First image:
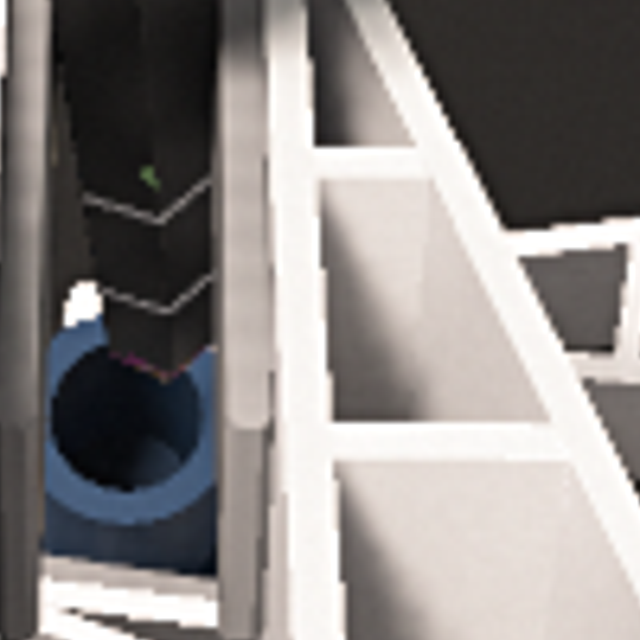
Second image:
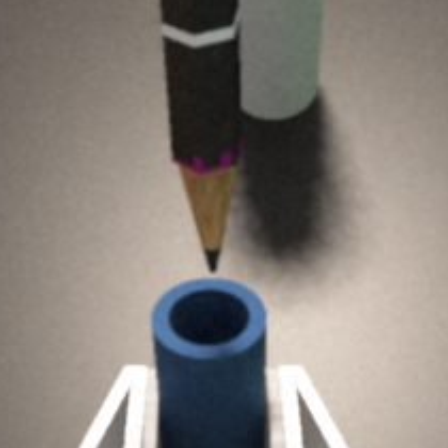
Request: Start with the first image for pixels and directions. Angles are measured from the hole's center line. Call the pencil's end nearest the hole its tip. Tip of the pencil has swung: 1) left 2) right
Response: 2

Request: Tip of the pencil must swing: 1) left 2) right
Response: 1

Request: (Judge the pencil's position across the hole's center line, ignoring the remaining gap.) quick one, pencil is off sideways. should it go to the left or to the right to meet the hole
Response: to the left

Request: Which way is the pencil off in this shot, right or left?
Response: It's off to the right.
